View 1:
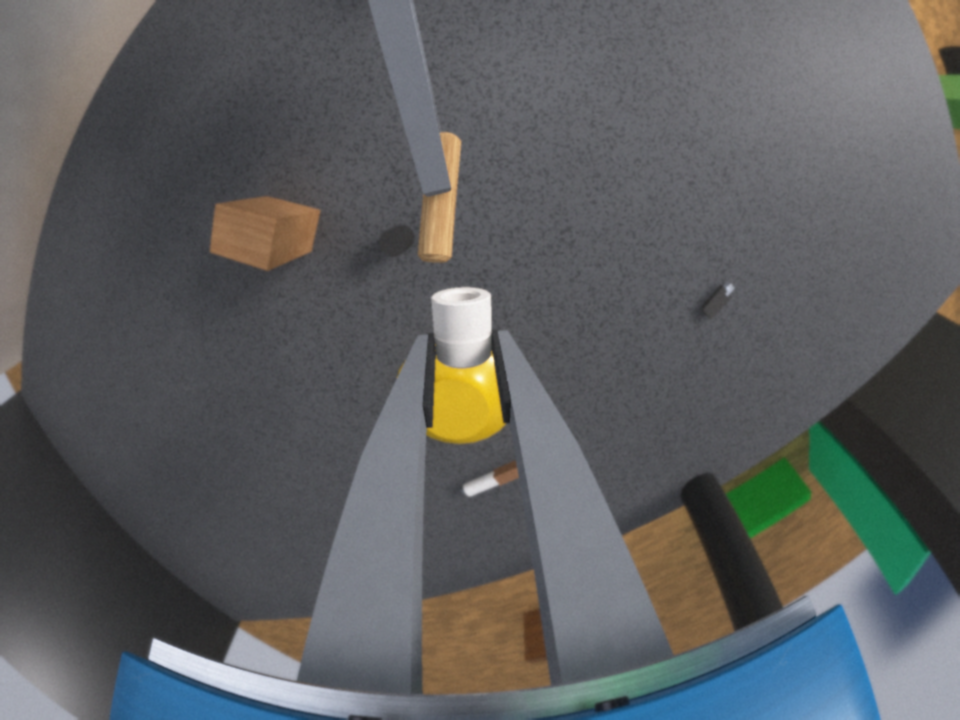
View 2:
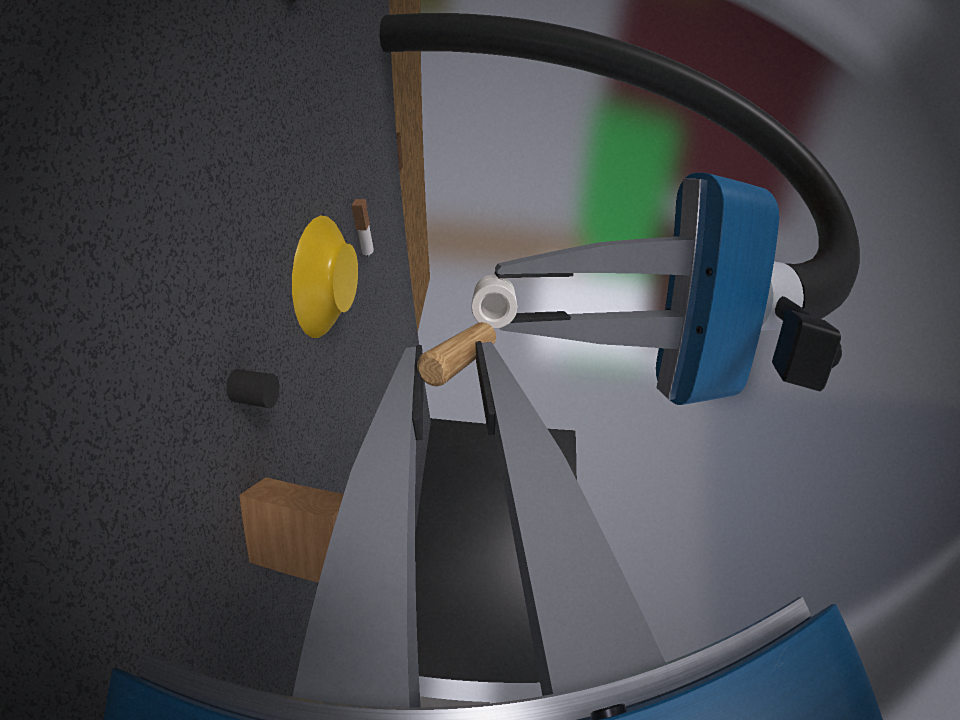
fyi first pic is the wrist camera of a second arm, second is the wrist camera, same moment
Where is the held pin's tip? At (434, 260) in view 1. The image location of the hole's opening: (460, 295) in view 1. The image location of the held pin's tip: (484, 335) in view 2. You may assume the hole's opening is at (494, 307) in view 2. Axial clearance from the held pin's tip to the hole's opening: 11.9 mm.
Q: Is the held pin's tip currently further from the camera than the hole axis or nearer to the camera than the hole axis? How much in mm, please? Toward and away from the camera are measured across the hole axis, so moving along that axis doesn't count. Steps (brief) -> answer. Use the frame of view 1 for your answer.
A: View 1: tip at (434, 260), hole at (460, 295)
View 2: tip at (484, 335), hole at (494, 307)
Let g be the gap along the axis, d the offset away from view 1's camera, and s the offset to the right in view 1
s ≈ -8.6 mm
In view 1 it looks 12.6 mm out along the axis: 0.96 g + 0.28 d + 0.01 s = 12.6
In view 2 it looks -4.2 mm across the axis (right is positive): -1.0 d - 0.04 s = -4.2
Solving: g = 11.9 mm, d = 4.5 mm
=> 4.5 mm further

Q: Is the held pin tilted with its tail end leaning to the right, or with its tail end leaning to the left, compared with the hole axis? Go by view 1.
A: Right

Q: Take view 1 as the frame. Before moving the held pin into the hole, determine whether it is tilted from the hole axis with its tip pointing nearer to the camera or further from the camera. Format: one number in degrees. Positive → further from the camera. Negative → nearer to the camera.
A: -19
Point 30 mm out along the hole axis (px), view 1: (456, 208)
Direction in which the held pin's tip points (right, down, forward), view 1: [-0.07, 0.99, 0.12]
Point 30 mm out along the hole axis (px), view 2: (494, 330)
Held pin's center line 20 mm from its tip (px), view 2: (465, 347)
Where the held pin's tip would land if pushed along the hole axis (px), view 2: (485, 325)
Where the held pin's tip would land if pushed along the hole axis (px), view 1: (436, 293)
